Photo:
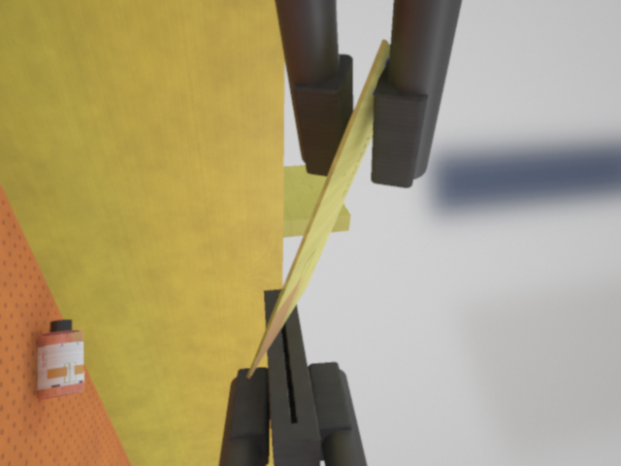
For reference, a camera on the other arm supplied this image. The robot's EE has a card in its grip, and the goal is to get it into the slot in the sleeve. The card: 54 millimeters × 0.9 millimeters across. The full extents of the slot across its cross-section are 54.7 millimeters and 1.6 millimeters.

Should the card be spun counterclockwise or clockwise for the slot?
Counterclockwise
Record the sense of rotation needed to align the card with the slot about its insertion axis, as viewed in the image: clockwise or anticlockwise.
anticlockwise
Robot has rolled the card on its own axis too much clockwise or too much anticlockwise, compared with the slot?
clockwise
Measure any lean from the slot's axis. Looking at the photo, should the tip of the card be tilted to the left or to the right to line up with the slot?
To the right.
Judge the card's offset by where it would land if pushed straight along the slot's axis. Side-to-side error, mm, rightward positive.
-1 mm
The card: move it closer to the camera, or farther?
Closer
